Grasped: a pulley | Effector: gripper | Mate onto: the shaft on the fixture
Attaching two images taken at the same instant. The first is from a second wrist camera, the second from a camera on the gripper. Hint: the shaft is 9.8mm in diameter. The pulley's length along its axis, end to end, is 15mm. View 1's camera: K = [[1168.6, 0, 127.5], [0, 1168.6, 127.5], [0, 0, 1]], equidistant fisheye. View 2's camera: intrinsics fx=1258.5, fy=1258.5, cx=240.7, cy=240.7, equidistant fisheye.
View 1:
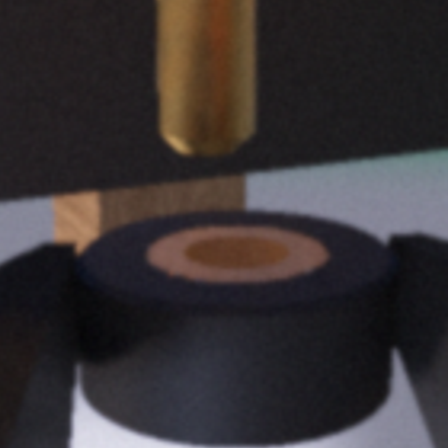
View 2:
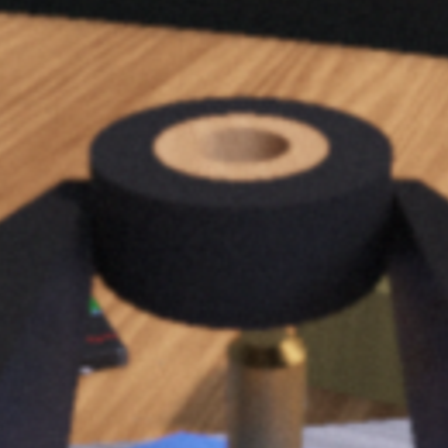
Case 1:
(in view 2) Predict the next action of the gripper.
Shift the pulley 3 mm right and 2 mm away from the camera. Then push it straight on.
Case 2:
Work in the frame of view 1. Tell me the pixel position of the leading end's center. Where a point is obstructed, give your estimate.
(236, 251)
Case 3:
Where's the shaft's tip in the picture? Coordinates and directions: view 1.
(207, 149)
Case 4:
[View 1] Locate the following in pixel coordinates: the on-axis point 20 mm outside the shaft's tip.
(207, 328)
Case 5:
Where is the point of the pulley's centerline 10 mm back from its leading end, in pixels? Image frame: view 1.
(236, 339)
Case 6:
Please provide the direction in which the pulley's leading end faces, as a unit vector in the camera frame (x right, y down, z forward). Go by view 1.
[-0.02, -0.98, -0.21]
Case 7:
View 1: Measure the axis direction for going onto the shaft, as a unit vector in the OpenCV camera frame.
[-0.02, -0.98, -0.21]
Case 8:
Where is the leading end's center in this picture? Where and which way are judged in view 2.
(241, 262)
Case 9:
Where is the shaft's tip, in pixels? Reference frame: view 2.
(265, 335)
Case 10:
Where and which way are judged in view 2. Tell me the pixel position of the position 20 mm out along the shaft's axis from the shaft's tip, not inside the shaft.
(267, 183)
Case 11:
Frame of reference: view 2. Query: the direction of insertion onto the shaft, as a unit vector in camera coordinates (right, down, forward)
[0.00, 0.90, 0.43]
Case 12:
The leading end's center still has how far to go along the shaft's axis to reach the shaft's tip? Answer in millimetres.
11 mm
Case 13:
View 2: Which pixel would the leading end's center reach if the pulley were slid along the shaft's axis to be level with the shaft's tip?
(241, 342)
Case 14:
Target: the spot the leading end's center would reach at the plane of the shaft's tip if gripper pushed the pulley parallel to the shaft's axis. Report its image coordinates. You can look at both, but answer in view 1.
(237, 152)
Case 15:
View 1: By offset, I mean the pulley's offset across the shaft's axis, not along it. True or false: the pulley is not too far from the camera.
True
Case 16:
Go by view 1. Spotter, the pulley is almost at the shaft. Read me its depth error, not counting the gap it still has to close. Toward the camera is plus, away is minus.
+1 mm
